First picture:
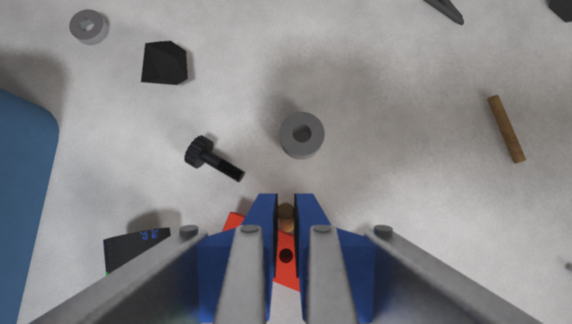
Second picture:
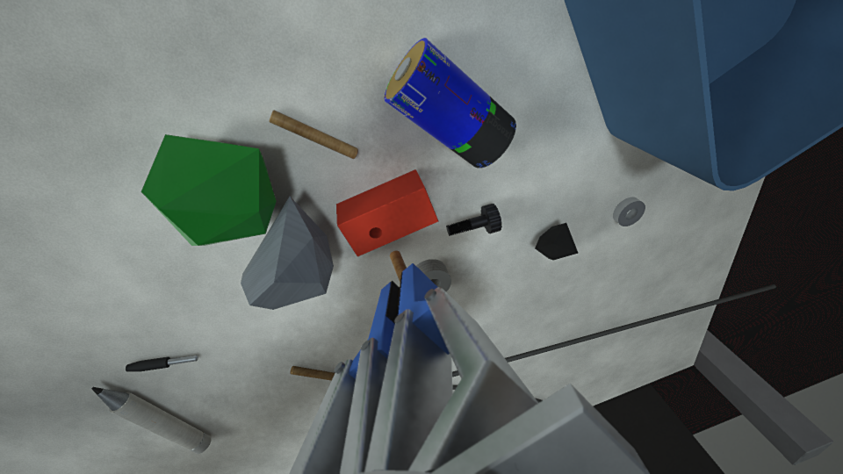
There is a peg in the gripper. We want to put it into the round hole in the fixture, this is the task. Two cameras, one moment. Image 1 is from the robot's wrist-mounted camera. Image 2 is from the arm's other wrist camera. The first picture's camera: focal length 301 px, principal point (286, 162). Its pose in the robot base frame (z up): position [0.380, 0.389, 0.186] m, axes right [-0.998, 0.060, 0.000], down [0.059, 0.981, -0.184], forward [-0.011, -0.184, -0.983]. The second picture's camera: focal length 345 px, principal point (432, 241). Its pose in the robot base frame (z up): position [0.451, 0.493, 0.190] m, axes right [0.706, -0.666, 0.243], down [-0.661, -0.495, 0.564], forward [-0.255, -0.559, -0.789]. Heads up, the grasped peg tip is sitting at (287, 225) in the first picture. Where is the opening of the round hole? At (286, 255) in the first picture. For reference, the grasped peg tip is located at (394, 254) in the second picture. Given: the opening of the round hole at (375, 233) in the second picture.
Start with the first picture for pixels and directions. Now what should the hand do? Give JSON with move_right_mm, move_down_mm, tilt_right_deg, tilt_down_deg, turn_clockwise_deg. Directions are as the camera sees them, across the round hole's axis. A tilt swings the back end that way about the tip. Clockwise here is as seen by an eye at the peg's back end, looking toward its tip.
{"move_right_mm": -0.8, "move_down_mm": 15.3, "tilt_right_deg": 1, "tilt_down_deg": 8, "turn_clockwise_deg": 0}
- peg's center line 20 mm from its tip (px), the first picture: (286, 220)
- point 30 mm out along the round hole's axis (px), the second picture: (382, 265)
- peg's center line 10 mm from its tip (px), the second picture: (399, 265)
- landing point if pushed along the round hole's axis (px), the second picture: (393, 248)
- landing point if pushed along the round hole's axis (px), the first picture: (287, 225)
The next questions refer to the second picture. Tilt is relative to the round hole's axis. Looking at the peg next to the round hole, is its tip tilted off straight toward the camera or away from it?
Its tip is tilted off toward the camera.
